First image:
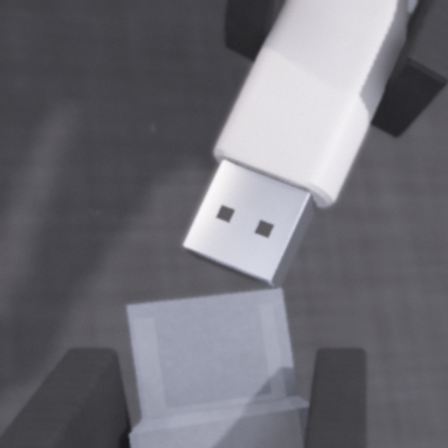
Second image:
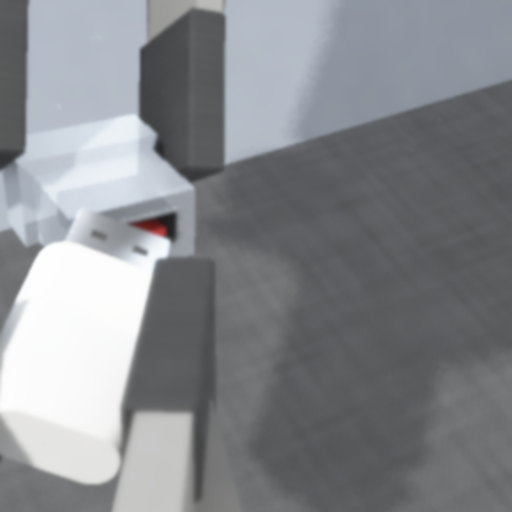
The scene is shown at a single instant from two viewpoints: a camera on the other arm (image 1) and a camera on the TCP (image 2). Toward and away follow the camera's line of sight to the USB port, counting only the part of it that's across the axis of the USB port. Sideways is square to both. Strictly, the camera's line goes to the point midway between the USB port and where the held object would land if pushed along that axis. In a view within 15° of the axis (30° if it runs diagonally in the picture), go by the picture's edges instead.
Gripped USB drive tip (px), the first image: (230, 269)
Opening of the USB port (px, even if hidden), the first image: (205, 304)
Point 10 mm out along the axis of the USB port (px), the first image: (193, 225)
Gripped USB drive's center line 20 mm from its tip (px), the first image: (297, 124)
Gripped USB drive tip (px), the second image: (120, 238)
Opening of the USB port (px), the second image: (135, 237)
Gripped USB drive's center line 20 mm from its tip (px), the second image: (93, 320)
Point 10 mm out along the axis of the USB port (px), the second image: (169, 274)
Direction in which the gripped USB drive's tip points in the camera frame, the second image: [0.03, -0.47, 0.88]
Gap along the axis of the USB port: 3.4 mm
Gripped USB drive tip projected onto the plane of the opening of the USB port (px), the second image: (109, 225)
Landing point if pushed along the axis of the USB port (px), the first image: (234, 297)
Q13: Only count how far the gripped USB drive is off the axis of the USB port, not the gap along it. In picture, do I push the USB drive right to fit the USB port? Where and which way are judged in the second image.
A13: Yes
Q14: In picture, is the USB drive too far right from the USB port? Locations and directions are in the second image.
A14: No
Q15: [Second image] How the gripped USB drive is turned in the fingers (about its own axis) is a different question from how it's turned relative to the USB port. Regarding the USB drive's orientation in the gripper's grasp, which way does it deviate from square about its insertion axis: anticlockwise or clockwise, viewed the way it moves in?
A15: Clockwise
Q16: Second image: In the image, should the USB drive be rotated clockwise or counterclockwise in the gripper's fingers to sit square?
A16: counterclockwise
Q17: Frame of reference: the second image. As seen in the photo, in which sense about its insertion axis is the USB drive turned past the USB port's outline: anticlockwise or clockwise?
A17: clockwise
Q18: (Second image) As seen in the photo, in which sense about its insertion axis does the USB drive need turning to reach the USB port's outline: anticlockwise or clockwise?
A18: anticlockwise
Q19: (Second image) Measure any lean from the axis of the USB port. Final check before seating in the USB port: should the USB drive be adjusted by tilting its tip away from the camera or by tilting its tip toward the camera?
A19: It should be adjusted by tilting its tip 23° toward the camera.
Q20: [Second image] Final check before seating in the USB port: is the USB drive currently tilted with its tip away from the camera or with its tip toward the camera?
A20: It is tilted with its tip 23° away from the camera.
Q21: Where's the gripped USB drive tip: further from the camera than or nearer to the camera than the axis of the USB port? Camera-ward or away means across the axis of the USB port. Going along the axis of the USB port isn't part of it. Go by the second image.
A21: Nearer
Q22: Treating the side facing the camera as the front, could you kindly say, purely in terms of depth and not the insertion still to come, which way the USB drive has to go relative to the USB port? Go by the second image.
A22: Toward the back
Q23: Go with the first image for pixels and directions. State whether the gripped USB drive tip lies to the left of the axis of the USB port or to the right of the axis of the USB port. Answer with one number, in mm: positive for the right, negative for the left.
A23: 3.6
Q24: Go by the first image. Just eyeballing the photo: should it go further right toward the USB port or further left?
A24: It should go further left.
